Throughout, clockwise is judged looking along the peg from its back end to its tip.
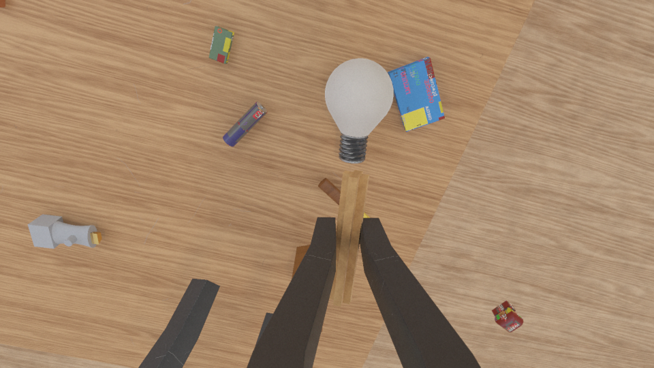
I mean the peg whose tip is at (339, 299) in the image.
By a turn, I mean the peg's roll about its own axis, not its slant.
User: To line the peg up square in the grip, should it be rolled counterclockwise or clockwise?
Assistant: Counterclockwise
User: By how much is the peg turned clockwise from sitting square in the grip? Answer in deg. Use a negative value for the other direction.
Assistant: 17.0
